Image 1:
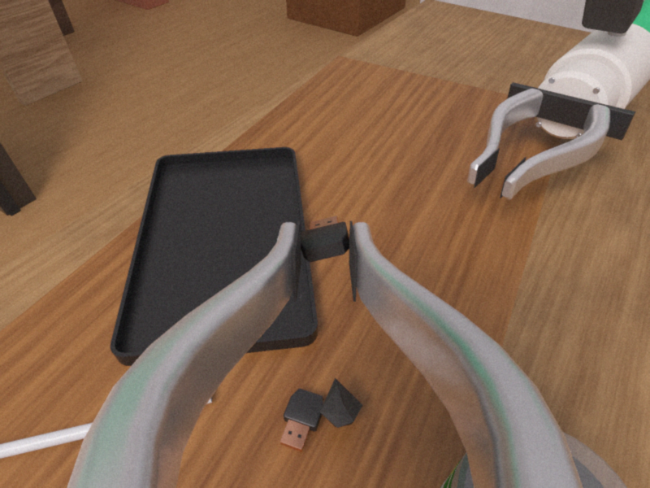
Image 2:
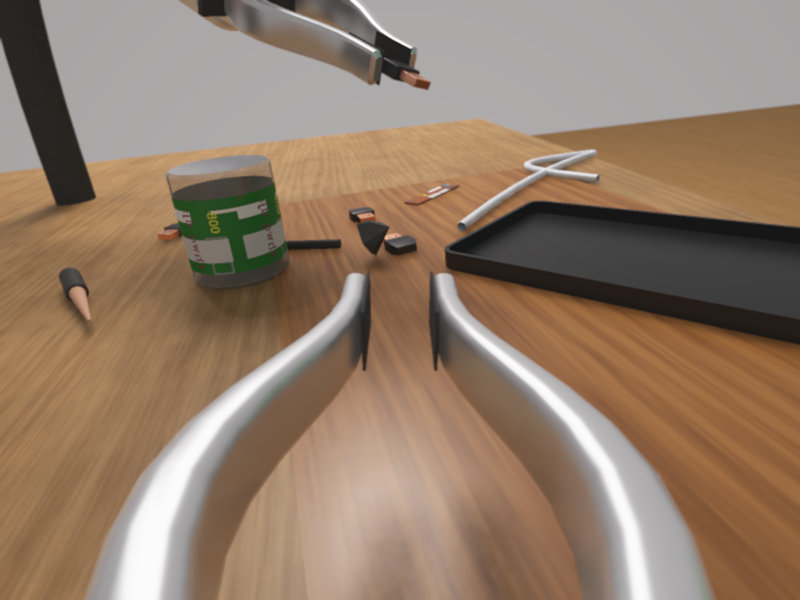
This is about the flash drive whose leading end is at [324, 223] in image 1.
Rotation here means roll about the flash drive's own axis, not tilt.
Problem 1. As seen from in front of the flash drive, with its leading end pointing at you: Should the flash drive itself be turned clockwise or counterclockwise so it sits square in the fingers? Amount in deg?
14 degrees counterclockwise
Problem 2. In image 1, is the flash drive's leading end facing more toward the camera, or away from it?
away
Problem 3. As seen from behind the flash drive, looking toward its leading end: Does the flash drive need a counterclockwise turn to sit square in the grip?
no
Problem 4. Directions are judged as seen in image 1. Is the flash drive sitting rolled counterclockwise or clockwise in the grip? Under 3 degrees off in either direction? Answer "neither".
counterclockwise
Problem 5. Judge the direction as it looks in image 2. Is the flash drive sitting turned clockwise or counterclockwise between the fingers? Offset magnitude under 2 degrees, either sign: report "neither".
clockwise
